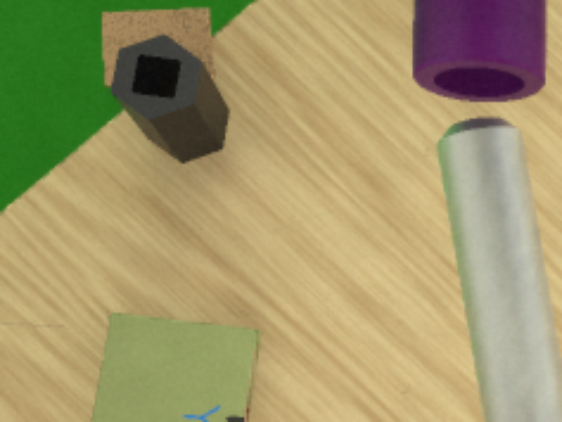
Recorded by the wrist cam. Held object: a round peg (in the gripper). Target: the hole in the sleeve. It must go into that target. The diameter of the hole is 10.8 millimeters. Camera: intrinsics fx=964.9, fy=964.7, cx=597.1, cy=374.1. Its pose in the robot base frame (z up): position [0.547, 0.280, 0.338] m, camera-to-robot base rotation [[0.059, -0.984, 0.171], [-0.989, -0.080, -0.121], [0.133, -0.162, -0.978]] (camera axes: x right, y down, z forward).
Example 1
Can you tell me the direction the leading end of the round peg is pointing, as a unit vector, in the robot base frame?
[0.96, 0.25, 0.14]
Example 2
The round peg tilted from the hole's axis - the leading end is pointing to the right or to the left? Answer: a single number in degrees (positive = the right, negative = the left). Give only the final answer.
-10.7
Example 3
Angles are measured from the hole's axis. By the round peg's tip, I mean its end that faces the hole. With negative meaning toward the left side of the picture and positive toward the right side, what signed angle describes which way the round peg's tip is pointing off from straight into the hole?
-10.7°
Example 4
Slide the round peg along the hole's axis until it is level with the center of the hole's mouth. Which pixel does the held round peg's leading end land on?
(477, 88)
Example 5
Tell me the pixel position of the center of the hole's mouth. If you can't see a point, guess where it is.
(479, 82)
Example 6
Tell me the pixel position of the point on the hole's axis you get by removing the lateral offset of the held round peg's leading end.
(478, 120)
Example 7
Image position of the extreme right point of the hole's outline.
(524, 85)
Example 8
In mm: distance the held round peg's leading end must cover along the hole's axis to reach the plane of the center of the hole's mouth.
4.6 mm
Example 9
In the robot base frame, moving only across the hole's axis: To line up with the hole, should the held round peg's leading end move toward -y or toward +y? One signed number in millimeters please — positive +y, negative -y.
-0.2
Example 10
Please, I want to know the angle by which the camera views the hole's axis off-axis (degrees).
71.8°
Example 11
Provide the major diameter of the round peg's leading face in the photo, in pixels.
58 px
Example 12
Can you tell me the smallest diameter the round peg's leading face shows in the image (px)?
16 px
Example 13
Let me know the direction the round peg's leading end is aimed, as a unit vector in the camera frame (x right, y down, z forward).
[-0.17, -0.99, 0.00]
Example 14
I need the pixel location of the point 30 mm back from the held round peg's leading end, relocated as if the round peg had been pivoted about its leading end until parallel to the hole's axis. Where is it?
(472, 373)
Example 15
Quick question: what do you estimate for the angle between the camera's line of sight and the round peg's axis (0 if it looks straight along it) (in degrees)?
74.9°
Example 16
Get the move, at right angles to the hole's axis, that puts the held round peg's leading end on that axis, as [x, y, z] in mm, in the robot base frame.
[-0.3, -0.2, 2.2]
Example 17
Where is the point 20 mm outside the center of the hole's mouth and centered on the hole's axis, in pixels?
(476, 249)
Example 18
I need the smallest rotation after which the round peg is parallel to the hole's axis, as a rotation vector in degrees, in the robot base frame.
[1, 1, -11]
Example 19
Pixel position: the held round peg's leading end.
(477, 126)
